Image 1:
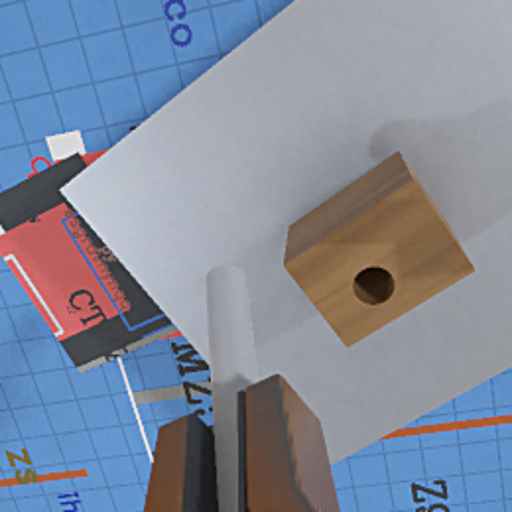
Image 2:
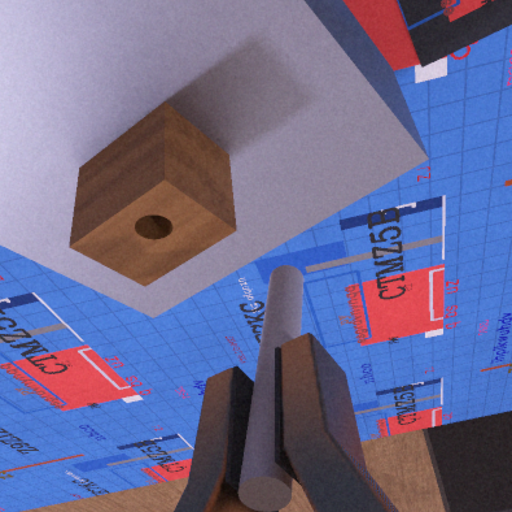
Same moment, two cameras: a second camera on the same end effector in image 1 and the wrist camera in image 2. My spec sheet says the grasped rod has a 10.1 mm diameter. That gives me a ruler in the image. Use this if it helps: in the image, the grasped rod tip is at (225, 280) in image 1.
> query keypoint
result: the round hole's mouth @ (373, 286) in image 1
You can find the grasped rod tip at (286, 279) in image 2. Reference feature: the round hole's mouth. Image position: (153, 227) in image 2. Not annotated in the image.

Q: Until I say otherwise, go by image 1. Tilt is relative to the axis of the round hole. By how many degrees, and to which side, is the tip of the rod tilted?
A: 11° to the left
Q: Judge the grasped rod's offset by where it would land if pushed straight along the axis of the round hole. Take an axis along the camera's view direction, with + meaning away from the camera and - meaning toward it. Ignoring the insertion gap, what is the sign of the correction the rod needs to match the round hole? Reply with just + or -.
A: +
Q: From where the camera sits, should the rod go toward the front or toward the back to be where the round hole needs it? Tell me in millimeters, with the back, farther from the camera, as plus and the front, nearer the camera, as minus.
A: +6.7 mm
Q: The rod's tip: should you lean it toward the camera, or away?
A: away
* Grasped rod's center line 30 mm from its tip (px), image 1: (234, 377)
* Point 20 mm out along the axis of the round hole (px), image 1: (379, 318)
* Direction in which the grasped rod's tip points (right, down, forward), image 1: [-0.10, -0.69, 0.72]
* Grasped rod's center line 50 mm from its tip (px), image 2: (274, 403)
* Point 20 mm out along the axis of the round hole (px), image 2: (153, 282)
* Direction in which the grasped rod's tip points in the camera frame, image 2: [0.05, -0.50, 0.87]
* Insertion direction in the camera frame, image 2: [-0.13, -0.78, 0.62]
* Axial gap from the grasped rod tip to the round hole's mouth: 18.2 mm
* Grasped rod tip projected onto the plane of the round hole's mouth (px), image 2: (279, 232)
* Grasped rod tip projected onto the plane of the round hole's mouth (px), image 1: (234, 254)
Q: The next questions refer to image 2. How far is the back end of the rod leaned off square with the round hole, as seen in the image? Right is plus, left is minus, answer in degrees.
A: -11°
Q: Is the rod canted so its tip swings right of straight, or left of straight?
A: Right
